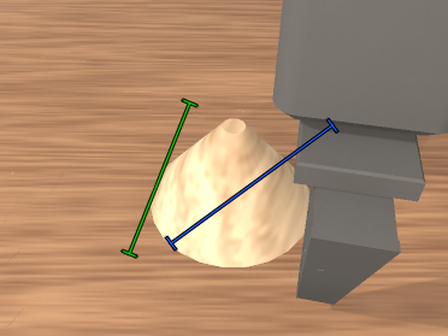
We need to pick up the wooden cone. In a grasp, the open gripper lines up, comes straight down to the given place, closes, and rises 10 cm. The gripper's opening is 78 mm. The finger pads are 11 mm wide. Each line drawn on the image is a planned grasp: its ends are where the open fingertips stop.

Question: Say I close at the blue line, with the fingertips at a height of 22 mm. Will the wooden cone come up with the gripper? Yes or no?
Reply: No
